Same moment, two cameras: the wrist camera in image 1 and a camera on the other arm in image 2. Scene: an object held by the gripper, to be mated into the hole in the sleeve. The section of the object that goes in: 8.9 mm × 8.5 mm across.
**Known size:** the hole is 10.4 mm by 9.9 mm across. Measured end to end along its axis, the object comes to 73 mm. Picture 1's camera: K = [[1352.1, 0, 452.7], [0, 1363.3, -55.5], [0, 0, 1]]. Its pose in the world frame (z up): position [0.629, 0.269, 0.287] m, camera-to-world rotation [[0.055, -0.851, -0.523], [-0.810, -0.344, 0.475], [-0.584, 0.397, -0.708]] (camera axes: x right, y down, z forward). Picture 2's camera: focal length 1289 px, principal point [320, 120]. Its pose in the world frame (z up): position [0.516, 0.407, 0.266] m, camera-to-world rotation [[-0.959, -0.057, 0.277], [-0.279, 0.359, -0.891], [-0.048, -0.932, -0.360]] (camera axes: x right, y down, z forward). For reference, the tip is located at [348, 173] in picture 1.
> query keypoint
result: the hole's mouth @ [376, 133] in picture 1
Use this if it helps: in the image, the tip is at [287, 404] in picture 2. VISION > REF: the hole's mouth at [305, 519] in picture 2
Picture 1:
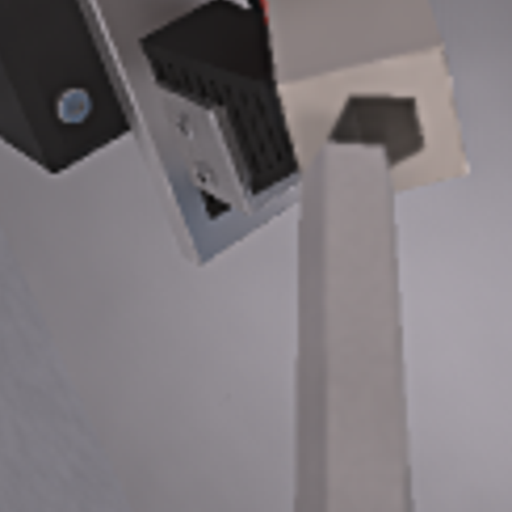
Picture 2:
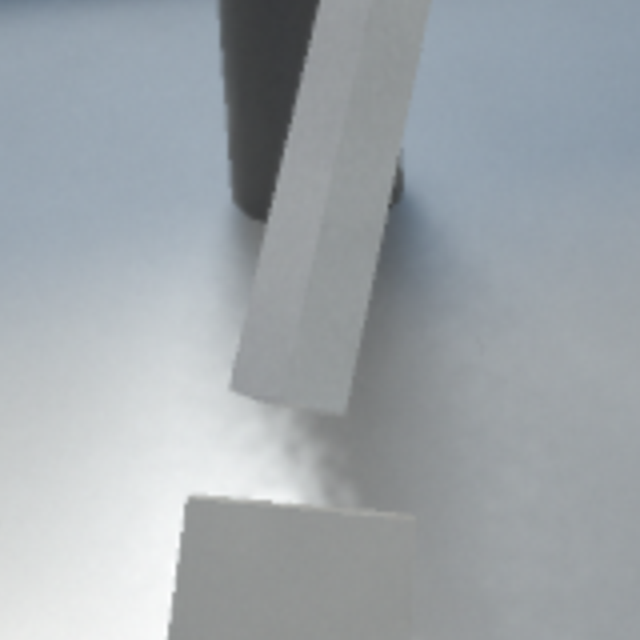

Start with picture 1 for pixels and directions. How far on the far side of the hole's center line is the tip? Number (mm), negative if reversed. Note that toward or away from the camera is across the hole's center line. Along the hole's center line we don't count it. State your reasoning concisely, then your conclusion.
Picture 1: tip at [348, 173], hole at [376, 133]
Picture 2: tip at [287, 404], hole at [305, 519]
Let g be the gap along the axis, d the offset away from picture 1's camera, and s the offset to the right in picture 1
s ≈ -3.4 mm
In picture 1 it looks 2.9 mm out along the axis: 0.59 g + 0.81 d + 0.02 s = 2.9
In picture 2 it looks 8.1 mm out along the axis: 0.99 g + 0.01 d - 0.13 s = 8.1
Solving: g = 7.8 mm, d = -2.0 mm
Answer: -2.0

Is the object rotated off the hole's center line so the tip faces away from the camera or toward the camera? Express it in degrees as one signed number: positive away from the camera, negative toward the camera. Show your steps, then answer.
If it were straight, the object would be seen about 38° from end-on
It's seen about 45° from end-on
Its tail end leans 45 - 38 = 7° away from the camera, so its tip points toward the camera
Answer: -7

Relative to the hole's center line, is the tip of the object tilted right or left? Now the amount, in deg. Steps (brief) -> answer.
Tip at [348, 173]
30 mm back along its center line: [356, 462]
If it were straight, that would be at [397, 419]
The difference has a component of 50.4 px left
At about 13.48 px/mm, that's 50.4 / 13.48 = 3.7 mm
Its tail end leans asin(3.7 / 30) = 7° that way, so its tip points right
Answer: right, 7 deg
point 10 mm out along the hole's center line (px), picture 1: [391, 196]
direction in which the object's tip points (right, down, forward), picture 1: [-0.08, -0.59, 0.81]
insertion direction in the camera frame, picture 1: [-0.19, -0.46, 0.87]
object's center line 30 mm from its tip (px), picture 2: [369, 37]
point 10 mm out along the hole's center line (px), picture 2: [318, 387]
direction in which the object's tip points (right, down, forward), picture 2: [-0.21, 0.93, -0.29]
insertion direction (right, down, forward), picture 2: [-0.10, 0.90, -0.42]
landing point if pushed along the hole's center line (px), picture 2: [276, 510]
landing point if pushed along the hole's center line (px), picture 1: [339, 125]

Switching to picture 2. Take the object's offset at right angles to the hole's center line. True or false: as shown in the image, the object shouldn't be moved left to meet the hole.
True

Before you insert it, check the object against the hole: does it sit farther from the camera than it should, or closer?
Closer

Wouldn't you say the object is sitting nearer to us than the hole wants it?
Yes
